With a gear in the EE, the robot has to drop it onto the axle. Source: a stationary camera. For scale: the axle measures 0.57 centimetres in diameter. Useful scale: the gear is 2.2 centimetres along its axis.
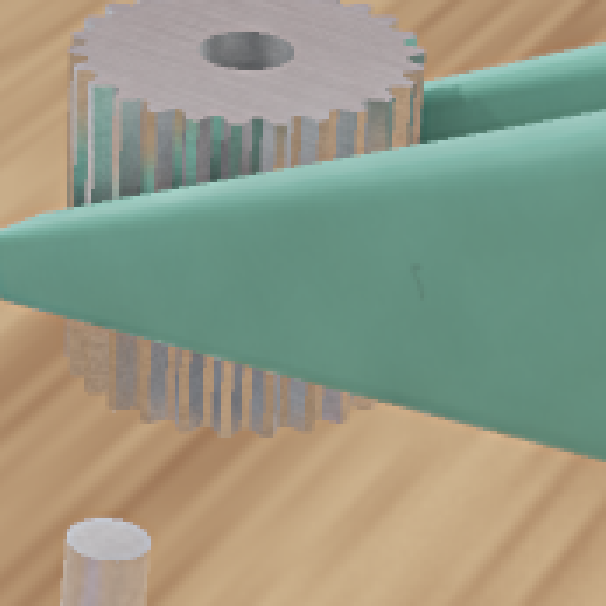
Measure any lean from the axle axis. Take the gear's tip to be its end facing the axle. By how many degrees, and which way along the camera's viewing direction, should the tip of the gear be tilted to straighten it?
2° toward the camera
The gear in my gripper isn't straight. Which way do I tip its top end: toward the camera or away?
Away from the camera.
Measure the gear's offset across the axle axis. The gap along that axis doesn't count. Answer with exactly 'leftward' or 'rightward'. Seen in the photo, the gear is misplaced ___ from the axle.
rightward
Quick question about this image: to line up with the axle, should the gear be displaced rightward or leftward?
It should be displaced leftward.
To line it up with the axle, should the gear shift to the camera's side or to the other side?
the camera's side
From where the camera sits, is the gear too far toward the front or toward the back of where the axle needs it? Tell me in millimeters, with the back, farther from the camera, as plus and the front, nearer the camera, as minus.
+5.4 mm
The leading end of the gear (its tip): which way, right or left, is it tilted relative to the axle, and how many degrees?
Right, 3°
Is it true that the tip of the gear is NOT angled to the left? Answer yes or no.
yes
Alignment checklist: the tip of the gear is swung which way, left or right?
right
